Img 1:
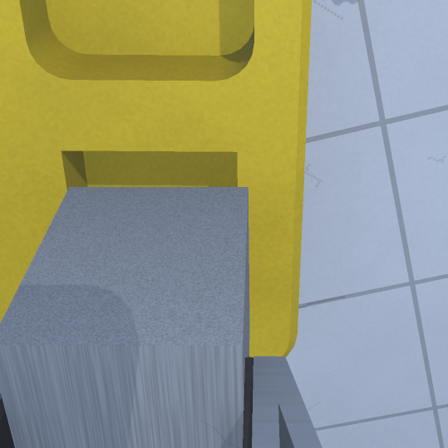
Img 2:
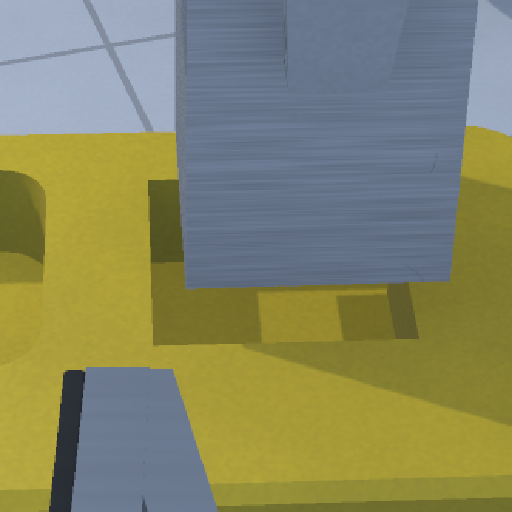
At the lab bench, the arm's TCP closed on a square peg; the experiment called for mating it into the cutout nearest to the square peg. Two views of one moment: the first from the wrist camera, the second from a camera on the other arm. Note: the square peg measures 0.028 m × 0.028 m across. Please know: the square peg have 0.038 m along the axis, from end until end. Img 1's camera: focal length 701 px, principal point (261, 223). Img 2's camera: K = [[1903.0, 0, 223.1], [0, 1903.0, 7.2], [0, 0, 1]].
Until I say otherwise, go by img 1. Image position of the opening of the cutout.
(155, 226)
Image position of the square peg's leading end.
(165, 261)
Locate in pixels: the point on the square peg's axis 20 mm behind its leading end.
(148, 339)
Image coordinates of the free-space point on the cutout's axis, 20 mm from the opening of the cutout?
(137, 296)
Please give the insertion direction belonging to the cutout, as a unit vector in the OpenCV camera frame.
[0.00, -0.51, 0.86]
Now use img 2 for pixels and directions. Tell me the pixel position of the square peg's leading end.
(305, 202)
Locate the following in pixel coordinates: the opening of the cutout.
(276, 255)
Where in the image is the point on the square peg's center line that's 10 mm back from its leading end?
(308, 129)
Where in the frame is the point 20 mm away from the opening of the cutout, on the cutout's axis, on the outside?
(281, 111)
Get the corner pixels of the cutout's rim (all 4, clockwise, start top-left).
(147, 180), (386, 175), (419, 338), (152, 345)
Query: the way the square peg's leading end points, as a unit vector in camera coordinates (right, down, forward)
[-0.01, 0.84, 0.54]
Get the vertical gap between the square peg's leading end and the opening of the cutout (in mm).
6
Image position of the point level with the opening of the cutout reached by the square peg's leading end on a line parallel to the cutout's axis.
(303, 242)
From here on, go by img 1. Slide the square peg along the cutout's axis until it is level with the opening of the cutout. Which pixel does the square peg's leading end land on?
(169, 242)
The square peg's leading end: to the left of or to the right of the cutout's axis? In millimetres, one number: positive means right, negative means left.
+3
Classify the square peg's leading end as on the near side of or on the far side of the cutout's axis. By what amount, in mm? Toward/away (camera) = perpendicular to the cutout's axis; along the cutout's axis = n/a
3 mm to the far side
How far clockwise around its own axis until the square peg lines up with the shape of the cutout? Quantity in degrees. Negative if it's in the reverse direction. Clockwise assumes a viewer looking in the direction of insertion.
0
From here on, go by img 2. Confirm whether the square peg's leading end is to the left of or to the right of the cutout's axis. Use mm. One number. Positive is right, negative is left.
+3
